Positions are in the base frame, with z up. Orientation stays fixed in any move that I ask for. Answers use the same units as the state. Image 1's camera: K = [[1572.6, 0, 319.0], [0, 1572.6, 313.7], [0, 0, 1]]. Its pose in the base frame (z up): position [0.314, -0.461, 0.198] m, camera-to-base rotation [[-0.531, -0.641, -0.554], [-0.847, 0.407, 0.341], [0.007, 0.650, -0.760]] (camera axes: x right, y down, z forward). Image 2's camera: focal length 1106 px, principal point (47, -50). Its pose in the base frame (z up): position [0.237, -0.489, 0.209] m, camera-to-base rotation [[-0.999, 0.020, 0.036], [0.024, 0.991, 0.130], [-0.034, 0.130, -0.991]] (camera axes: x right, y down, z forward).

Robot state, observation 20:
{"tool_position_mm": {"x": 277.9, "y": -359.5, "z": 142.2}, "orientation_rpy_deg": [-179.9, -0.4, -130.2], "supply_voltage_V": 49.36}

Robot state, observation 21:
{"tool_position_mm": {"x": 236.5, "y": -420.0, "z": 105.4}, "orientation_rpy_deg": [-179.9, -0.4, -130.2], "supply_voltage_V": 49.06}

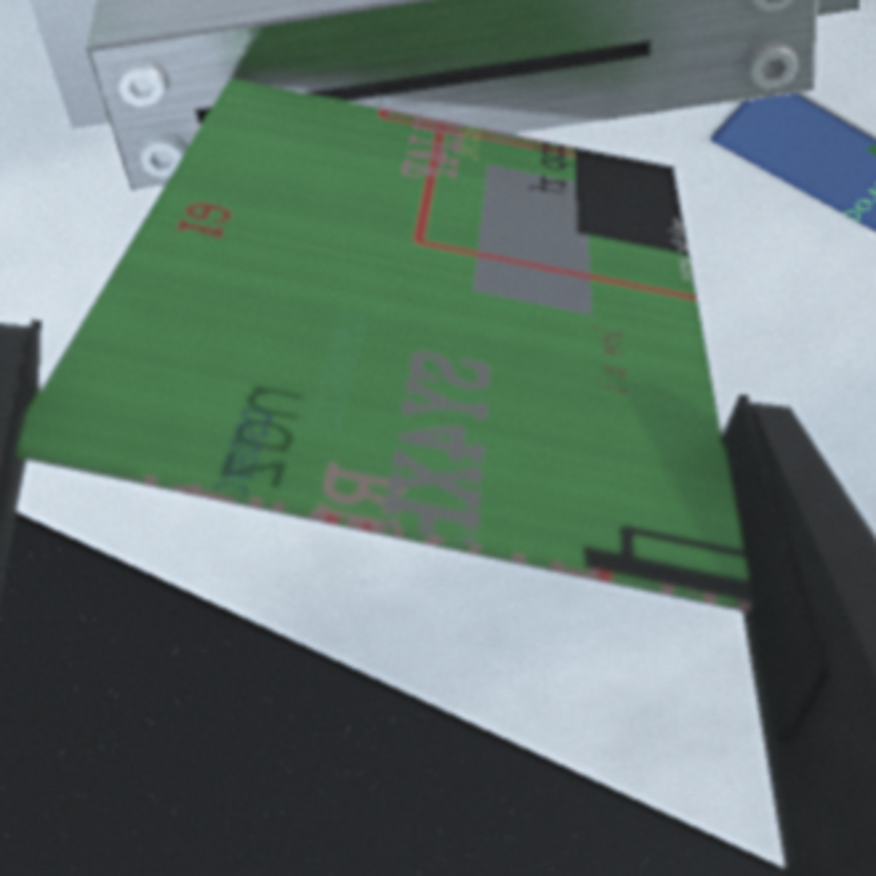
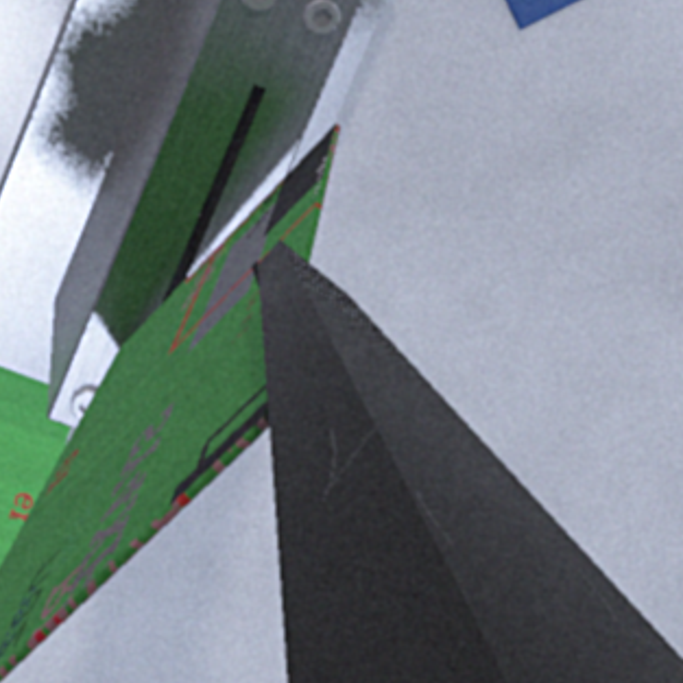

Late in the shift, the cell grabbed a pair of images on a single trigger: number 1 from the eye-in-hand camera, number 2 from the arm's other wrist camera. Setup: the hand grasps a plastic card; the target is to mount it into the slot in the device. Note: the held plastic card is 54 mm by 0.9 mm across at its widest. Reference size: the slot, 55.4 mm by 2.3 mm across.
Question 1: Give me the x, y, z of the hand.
{"x": 236.5, "y": -420.0, "z": 105.4}

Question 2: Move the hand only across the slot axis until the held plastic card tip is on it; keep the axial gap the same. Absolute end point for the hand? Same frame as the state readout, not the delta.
{"x": 240.5, "y": -418.5, "z": 105.4}

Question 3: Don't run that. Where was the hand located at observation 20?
{"x": 277.9, "y": -359.5, "z": 142.2}

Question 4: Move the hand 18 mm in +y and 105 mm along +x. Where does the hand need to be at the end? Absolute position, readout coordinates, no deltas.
{"x": 341.5, "y": -402.0, "z": 105.4}
